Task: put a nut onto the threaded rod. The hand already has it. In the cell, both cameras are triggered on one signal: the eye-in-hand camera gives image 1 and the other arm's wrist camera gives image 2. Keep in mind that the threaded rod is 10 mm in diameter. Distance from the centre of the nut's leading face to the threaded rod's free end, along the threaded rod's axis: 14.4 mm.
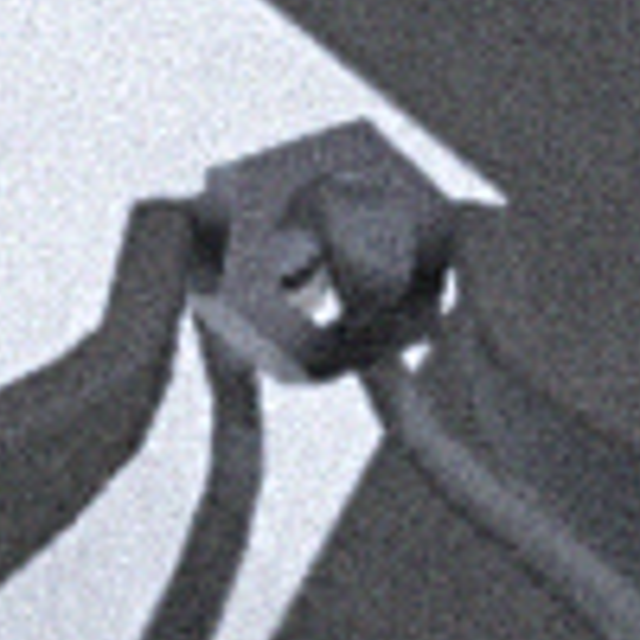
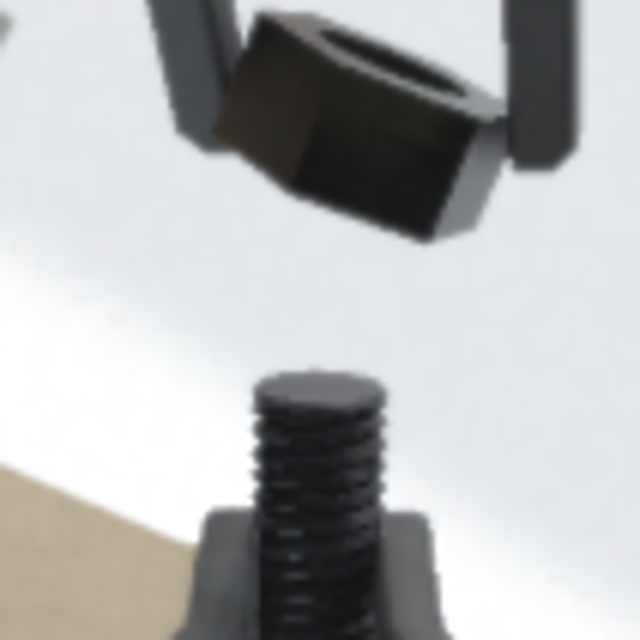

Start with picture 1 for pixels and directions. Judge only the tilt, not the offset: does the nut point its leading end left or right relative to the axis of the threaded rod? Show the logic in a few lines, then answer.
Leading end at [298, 254]
10 mm back along its center line: [352, 247]
If it were straight, that would be at [297, 244]
The difference has a component of 54.8 px right
At about 15.27 px/mm, that's 54.8 / 15.27 = 3.6 mm
Its rear end leans asin(3.6 / 10) = 21° that way, so its leading end points left
So: left
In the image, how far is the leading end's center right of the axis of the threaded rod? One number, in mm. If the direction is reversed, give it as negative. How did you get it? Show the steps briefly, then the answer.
Leading end at [298, 254], threaded rod at [268, 220]
Gap along the axis ≈ 14.4 mm
Pushed straight on, it lands at [298, 266]
Its miss has a component of 31.0 px right
Scale that way ≈ 12.58 px/mm
Offset = 31.0 / 12.58 = 2.5 mm
So: 2.5
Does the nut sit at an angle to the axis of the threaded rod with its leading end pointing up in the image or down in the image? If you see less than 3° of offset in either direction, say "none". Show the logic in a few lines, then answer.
Leading end at [298, 254]
10 mm back along its center line: [352, 247]
If it were straight, that would be at [297, 244]
The difference has a component of 2.1 px down in the image
At about 15.27 px/mm, that's 2.1 / 15.27 = 0.1 mm
Its rear end leans asin(0.1 / 10) = 1° that way, so its leading end points up in the image
So: none
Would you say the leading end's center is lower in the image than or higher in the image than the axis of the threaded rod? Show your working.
Leading end at [298, 254], threaded rod at [268, 220]
Gap along the axis ≈ 14.4 mm
Pushed straight on, it lands at [298, 266]
Its miss has a component of 46.5 px down in the image
Scale that way ≈ 12.55 px/mm
Offset = 46.5 / 12.55 = 3.7 mm
So: lower
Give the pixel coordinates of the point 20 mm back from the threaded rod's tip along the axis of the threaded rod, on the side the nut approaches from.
[262, 194]
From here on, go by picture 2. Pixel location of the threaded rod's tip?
[319, 386]
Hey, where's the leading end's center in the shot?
[345, 186]
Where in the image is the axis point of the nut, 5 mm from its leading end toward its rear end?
[373, 114]
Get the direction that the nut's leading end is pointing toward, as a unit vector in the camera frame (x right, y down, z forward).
[-0.38, 0.87, 0.31]
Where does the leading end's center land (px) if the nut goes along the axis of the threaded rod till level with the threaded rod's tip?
[340, 402]
